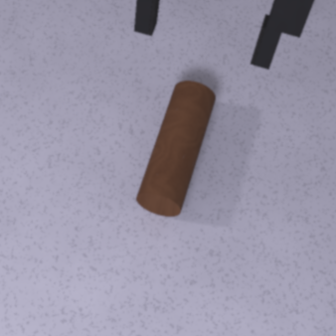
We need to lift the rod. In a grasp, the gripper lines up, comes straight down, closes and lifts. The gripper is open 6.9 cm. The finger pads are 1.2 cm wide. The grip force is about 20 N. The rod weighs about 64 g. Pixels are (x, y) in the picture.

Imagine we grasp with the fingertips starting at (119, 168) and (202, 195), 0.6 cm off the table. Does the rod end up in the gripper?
Yes
